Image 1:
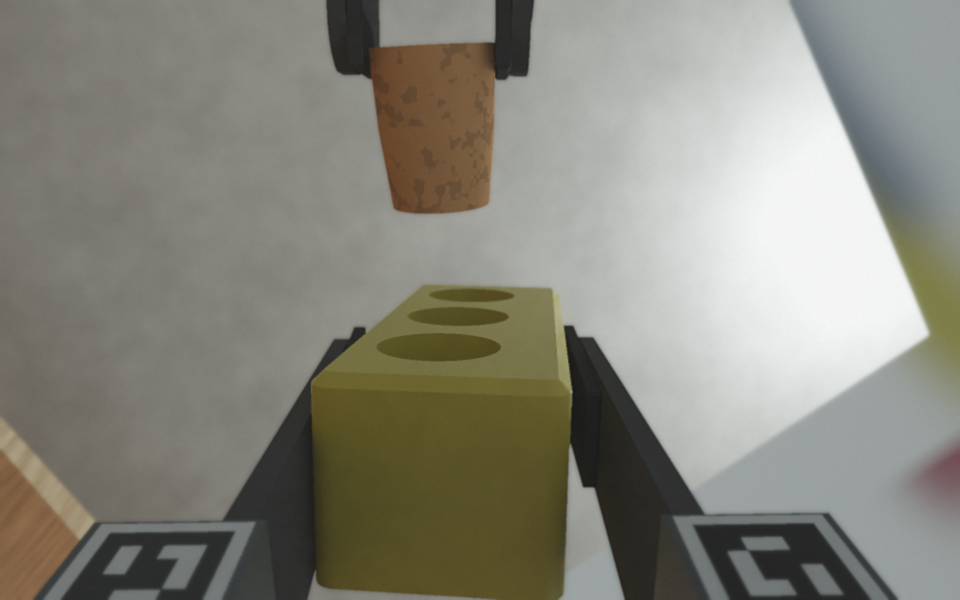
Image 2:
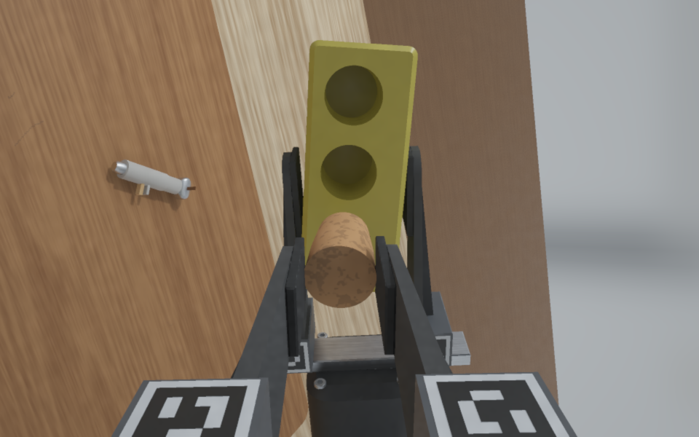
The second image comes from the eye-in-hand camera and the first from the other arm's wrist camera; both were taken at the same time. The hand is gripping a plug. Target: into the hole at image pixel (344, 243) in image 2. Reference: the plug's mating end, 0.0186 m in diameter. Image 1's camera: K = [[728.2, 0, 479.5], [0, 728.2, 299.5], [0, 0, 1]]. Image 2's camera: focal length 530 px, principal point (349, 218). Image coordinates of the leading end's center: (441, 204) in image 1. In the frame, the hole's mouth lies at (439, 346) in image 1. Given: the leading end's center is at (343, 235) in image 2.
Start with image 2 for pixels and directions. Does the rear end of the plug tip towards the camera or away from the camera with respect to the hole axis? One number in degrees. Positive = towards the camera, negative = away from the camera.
-9
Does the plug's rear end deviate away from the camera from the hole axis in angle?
Yes
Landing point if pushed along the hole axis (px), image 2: (342, 215)
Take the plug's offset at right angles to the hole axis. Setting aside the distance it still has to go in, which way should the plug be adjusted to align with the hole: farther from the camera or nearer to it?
Farther
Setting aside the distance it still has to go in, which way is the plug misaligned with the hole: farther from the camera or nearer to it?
Nearer
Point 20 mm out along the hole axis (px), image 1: (439, 216)
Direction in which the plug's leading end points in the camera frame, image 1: [0.04, 0.95, 0.31]
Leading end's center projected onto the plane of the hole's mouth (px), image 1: (440, 332)
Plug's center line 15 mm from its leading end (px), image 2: (341, 259)
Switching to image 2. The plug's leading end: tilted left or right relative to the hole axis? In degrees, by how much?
4° right
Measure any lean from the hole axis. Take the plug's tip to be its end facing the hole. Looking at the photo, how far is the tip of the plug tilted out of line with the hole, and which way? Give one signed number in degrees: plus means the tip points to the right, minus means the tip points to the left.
4°
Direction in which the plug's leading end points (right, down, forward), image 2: [0.03, -0.43, 0.90]
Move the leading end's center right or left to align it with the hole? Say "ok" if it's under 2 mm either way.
ok
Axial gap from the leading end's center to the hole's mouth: 21.5 mm
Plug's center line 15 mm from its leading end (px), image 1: (435, 110)
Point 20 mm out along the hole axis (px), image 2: (345, 264)
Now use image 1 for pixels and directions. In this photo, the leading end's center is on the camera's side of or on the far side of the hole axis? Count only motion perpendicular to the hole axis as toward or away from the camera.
Far side
